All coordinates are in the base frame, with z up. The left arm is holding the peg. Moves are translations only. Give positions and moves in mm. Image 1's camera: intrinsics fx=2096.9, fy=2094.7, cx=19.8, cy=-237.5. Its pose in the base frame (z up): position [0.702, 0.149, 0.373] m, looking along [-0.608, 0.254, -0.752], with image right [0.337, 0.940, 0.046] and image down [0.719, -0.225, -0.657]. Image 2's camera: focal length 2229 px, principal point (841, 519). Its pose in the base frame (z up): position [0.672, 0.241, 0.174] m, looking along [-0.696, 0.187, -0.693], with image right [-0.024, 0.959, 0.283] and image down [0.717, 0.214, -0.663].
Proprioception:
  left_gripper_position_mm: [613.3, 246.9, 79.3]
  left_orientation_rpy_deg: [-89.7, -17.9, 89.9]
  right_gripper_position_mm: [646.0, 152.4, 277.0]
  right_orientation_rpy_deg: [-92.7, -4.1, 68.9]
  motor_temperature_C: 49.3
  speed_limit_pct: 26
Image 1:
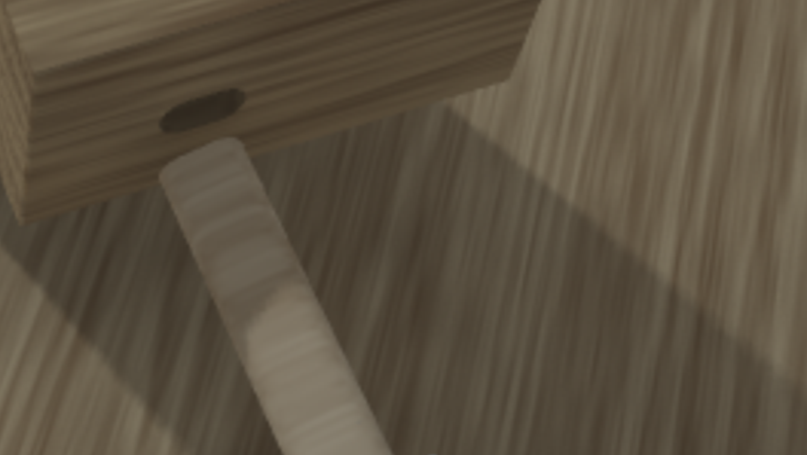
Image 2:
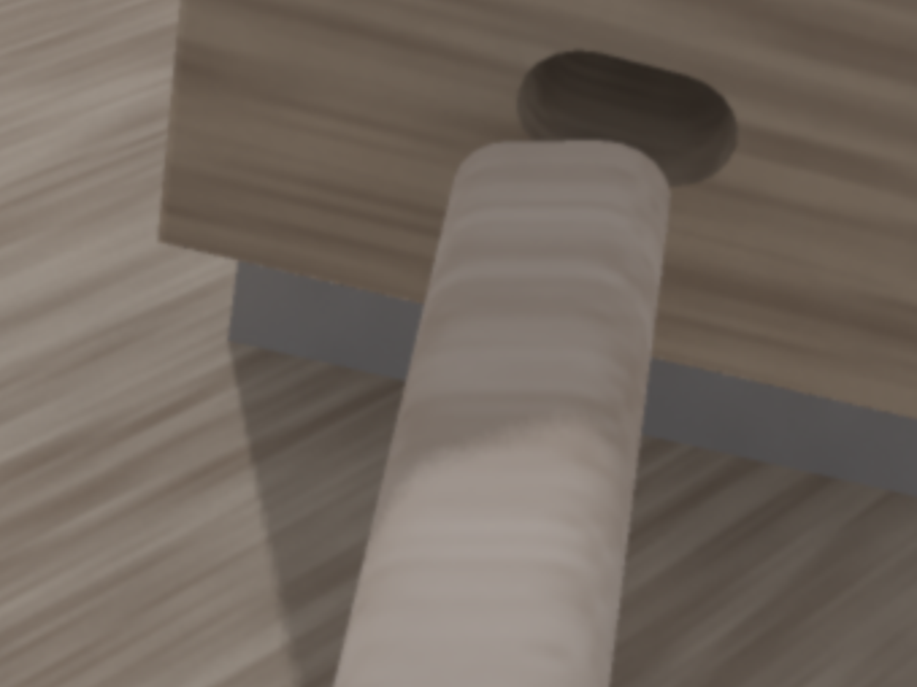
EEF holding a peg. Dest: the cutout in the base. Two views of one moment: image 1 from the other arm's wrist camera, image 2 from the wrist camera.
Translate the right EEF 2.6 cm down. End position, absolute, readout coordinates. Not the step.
[646.0, 152.4, 251.0]
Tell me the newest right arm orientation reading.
[-92.7, -4.1, 68.9]
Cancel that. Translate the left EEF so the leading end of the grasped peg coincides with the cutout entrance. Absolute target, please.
[605.9, 250.3, 81.0]
